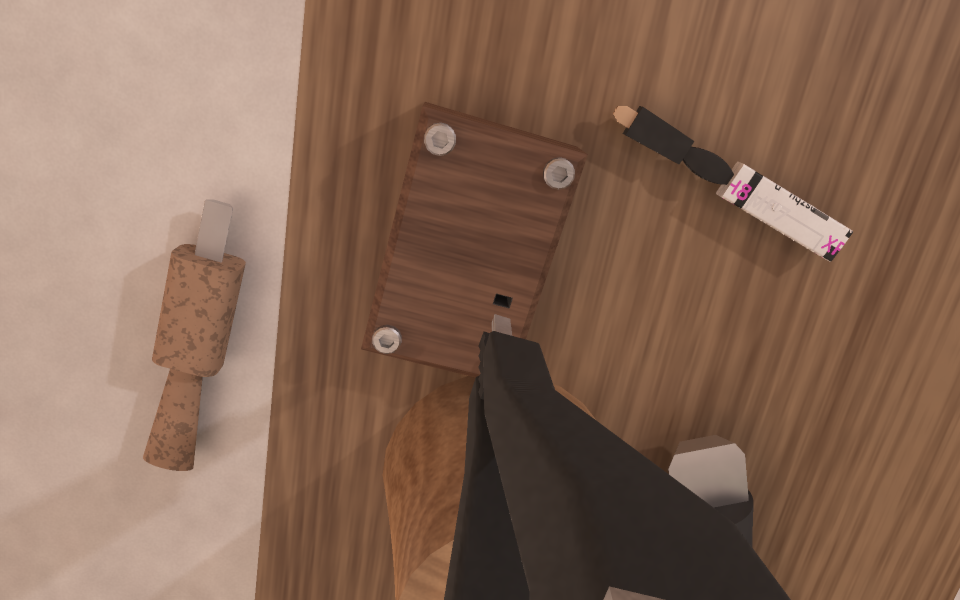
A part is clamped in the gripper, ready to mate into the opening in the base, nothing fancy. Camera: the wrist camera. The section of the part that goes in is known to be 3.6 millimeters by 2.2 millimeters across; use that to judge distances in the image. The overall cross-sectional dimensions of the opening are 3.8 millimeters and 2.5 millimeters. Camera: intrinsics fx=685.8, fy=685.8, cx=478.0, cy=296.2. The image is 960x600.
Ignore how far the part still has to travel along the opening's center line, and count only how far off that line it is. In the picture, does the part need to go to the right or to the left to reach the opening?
It needs to go to the right.
